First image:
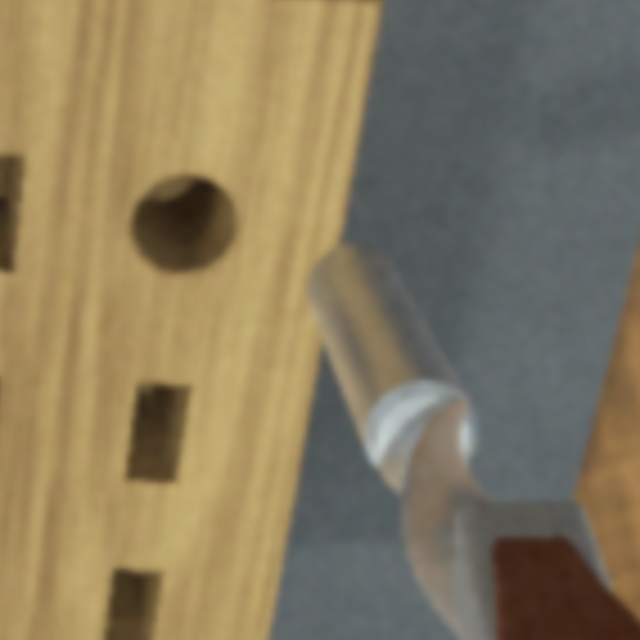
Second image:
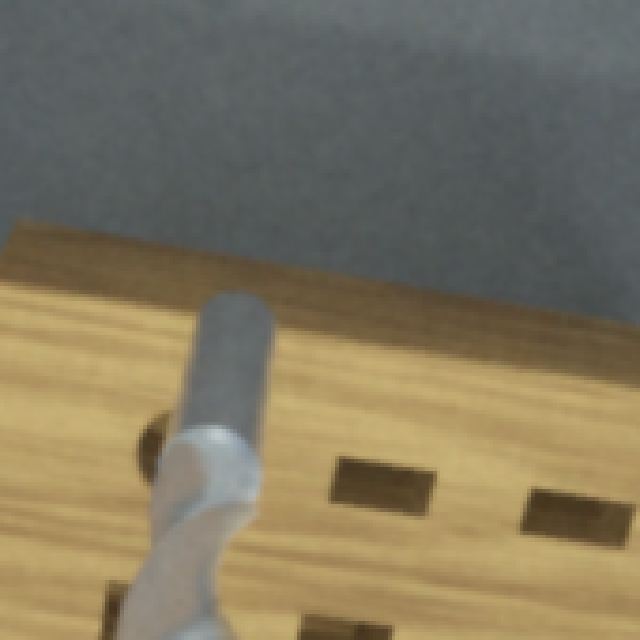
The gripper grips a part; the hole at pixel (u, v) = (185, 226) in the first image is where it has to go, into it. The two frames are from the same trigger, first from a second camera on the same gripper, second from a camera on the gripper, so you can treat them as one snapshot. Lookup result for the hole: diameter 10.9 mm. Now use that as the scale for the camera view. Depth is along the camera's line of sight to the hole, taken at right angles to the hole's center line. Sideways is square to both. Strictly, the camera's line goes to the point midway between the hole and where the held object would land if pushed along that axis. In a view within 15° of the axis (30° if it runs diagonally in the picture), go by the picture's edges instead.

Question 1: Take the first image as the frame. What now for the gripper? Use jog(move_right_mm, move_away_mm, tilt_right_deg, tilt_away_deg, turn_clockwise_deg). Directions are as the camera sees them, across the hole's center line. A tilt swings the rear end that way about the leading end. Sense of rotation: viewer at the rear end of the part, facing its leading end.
jog(-12.7, -11.3, 2, 7, 0)
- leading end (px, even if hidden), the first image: (350, 284)
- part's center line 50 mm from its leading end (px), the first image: (444, 482)
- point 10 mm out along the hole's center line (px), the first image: (199, 262)
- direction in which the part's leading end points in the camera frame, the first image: [0.01, -0.36, 0.93]
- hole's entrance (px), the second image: (182, 455)
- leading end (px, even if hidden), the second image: (235, 330)
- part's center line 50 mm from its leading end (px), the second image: (200, 524)
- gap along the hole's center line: 0.6 cm
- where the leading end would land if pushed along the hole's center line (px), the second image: (233, 318)
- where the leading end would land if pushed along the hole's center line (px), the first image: (339, 263)

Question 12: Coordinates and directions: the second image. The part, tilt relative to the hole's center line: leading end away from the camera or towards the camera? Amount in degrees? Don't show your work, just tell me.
towards, 3.7°

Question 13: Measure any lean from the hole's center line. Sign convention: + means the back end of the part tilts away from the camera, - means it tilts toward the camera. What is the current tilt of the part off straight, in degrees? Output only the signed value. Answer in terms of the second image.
+3.7

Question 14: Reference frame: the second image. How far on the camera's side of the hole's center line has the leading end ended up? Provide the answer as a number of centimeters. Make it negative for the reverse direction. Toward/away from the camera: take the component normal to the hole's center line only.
1.5

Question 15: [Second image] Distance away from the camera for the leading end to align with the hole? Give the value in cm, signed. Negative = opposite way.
1.5
